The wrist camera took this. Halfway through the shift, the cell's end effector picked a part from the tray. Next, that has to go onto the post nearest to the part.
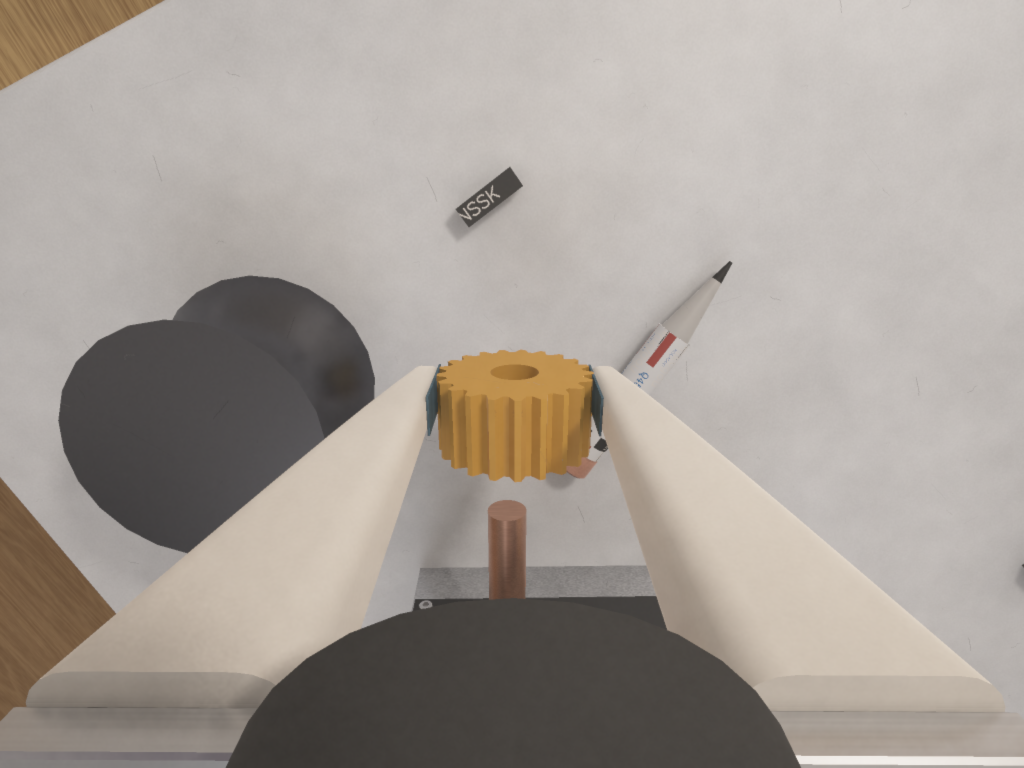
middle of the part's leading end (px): (514, 444)
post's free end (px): (507, 510)
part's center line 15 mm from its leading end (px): (514, 399)
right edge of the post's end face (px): (526, 510)
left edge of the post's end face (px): (487, 510)
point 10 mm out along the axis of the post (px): (507, 485)
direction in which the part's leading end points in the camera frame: [0.00, 0.94, 0.34]
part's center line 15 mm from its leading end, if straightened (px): (514, 399)
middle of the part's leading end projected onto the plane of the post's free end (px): (514, 533)
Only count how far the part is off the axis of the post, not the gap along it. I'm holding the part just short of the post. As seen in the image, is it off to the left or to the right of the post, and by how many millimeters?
To the right, 2.6 mm
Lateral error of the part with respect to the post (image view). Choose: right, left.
Right
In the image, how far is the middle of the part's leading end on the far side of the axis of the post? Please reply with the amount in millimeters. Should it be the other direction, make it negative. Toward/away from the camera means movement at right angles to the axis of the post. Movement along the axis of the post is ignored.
-14.2
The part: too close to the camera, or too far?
Too close
